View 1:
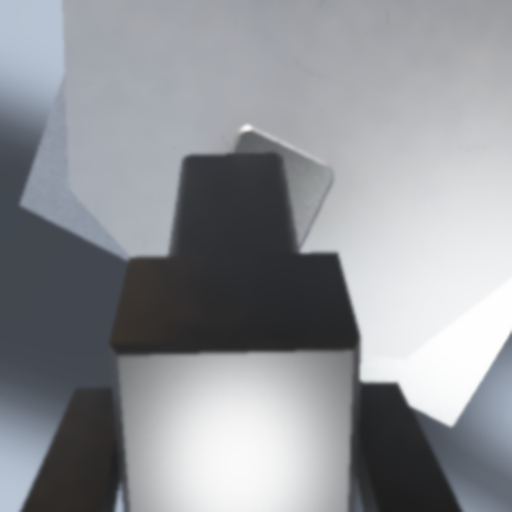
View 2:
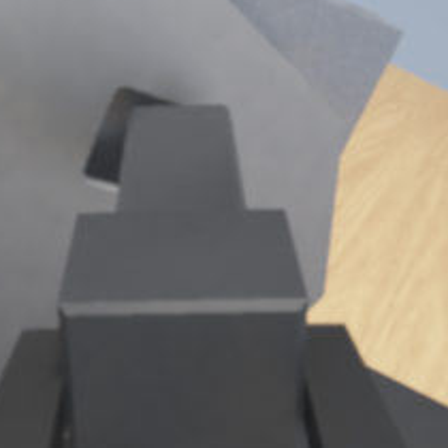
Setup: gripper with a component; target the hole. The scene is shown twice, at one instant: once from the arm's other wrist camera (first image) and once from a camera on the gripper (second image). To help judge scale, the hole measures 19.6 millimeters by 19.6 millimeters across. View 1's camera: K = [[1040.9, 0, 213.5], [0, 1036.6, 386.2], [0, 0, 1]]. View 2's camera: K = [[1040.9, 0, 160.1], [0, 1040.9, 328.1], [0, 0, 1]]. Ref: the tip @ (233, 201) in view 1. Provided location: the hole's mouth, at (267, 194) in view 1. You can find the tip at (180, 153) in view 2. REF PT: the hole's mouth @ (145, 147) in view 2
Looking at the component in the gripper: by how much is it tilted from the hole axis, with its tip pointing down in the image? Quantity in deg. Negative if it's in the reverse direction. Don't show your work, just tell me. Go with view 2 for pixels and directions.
6
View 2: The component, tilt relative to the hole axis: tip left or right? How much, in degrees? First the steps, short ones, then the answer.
Tip at (180, 153)
50 mm back along its center line: (181, 258)
If it were straight, that would be at (268, 284)
The difference has a component of 83.9 px left
At about 6.39 px/mm, that's 83.9 / 6.39 = 13.1 mm
Its tail end leans asin(13.1 / 50) = 15° that way, so its tip points right
Answer: Right, 15 degrees
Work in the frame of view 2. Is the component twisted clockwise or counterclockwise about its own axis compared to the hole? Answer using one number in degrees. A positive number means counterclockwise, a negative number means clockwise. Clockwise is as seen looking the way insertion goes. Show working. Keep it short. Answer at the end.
Across its tip, its midline runs from (134, 154) to (225, 152)
Matched to the hole, that would run from (138, 136) to (221, 170)
So it's rolled about 24° counterclockwise
Answer: 24
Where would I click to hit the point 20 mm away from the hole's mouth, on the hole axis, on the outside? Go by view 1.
(242, 215)
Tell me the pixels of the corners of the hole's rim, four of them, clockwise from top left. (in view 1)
(243, 125), (335, 171), (292, 261), (204, 216)
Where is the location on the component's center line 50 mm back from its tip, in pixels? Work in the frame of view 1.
(234, 303)
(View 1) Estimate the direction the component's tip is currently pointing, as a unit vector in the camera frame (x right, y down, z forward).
[0.01, -0.46, 0.89]
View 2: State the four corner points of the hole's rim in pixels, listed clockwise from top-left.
(118, 86), (209, 116), (170, 204), (81, 179)
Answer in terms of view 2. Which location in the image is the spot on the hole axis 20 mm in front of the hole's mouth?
(172, 191)
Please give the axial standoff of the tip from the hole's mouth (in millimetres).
5.7 mm
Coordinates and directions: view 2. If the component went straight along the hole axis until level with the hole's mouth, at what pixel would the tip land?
(172, 142)
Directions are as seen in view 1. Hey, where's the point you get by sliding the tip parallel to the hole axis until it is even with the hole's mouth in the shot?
(240, 196)
